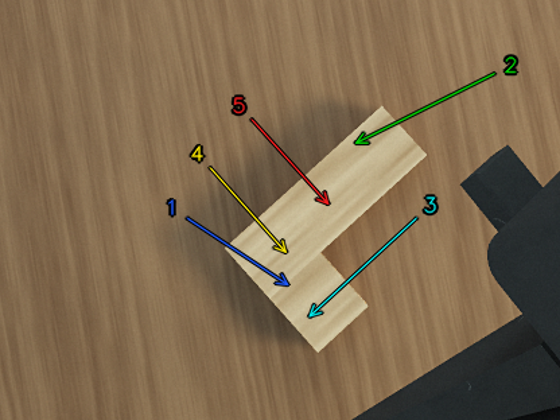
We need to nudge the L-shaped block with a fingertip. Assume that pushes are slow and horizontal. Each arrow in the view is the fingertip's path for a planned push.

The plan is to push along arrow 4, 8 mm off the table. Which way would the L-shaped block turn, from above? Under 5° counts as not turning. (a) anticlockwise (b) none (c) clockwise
a
